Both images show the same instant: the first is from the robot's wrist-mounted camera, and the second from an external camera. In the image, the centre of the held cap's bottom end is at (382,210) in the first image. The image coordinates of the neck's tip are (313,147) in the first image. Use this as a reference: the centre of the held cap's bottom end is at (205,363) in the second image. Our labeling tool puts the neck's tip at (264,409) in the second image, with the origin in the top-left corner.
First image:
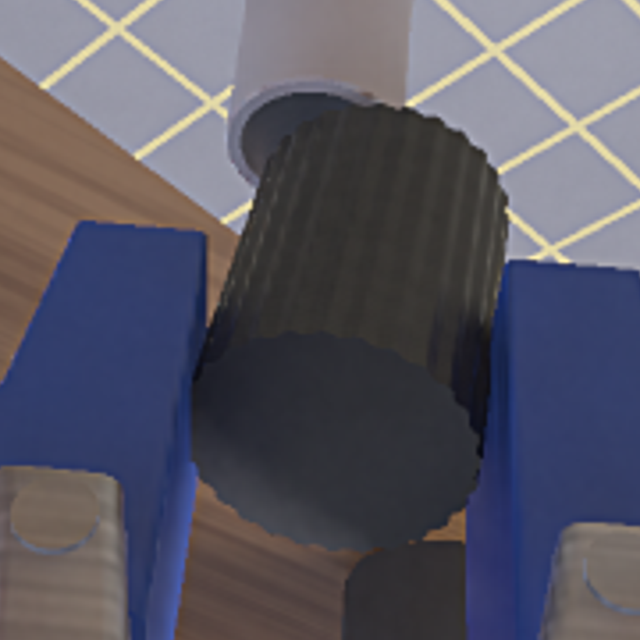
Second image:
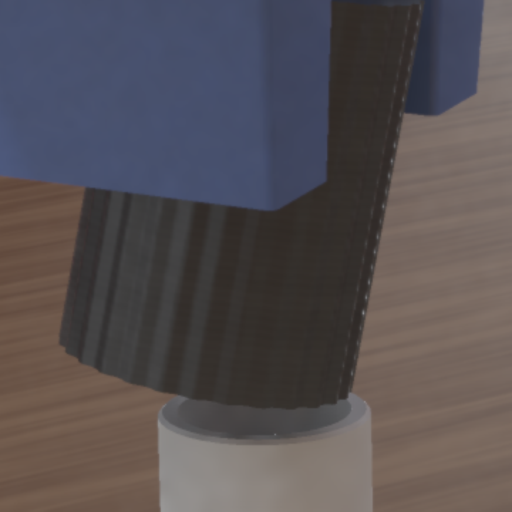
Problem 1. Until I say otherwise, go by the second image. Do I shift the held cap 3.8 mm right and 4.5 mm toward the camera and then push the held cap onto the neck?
No. That move goes the wrong way. Swing the held cap's back end 11° left, pivoting on its leading end. Move the held cap 3.8 mm right and 4.5 mm away from the camera. Then guide it straight on.
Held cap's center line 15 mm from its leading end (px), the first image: (353,338)
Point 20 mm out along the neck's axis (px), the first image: (293,349)
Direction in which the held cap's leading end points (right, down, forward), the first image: [0.21, -0.59, 0.78]
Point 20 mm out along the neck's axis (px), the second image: (257,110)
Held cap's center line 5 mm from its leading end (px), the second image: (218,288)
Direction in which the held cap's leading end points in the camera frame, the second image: [-0.18, 0.98, 0.12]
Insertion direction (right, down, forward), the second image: [0.02, 0.99, 0.16]
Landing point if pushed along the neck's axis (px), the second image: (206,430)
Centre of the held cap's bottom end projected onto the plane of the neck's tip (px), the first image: (384,168)
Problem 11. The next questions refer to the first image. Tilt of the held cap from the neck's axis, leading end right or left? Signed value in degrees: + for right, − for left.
6
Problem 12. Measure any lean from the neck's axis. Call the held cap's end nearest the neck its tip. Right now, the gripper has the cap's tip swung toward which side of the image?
Right
